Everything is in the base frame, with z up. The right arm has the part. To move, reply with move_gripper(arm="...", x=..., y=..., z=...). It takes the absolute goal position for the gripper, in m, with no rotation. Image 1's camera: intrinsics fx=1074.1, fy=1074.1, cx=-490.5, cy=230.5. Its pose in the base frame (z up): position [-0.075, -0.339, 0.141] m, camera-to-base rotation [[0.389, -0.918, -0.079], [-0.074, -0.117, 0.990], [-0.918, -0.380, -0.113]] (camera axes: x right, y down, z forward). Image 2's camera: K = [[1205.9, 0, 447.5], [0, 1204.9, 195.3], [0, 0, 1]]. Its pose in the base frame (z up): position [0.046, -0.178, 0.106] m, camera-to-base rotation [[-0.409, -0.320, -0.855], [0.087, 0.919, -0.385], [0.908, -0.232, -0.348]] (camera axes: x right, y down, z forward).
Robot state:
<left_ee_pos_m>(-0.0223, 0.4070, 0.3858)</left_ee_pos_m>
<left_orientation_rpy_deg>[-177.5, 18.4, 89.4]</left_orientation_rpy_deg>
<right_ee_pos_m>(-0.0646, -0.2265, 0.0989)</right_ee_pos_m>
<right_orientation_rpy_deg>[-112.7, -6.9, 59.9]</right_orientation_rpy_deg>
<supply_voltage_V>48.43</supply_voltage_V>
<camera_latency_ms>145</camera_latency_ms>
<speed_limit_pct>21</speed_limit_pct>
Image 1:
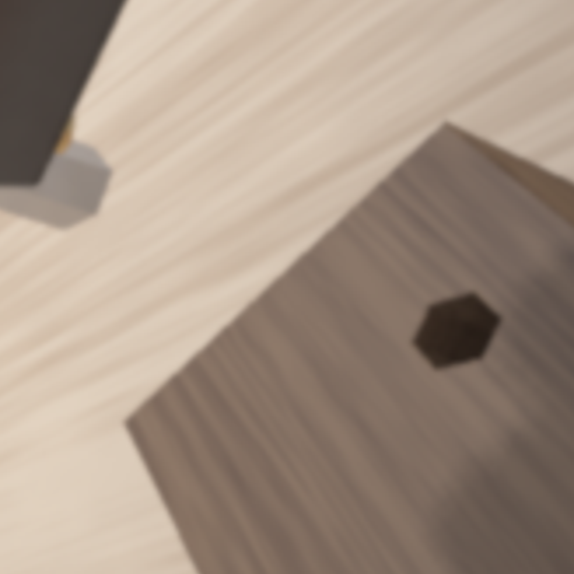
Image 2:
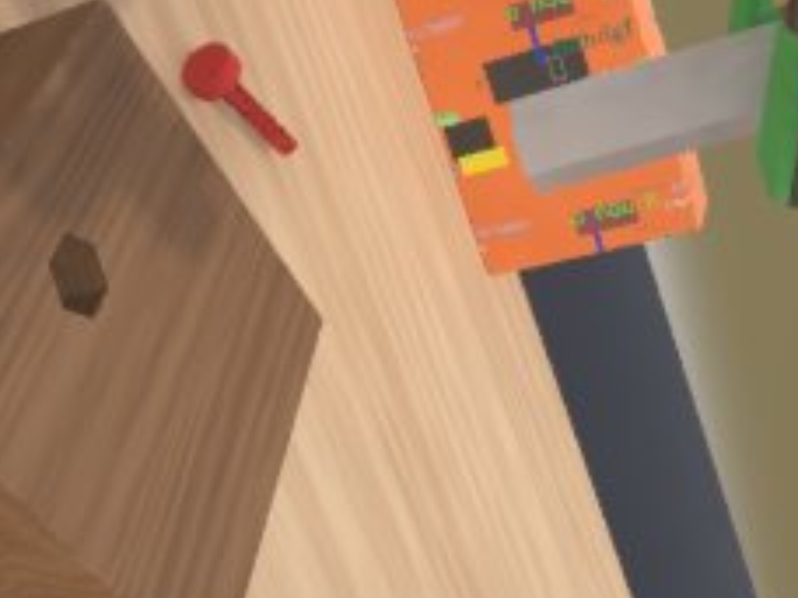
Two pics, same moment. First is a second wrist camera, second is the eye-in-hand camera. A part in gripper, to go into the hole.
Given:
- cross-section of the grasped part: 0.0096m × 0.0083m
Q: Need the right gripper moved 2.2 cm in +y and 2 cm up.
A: move_gripper(arm="right", x=-0.0646, y=-0.2045, z=0.1189)
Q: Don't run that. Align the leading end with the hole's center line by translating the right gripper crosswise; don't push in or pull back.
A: move_gripper(arm="right", x=-0.0614, y=-0.2237, z=0.0989)
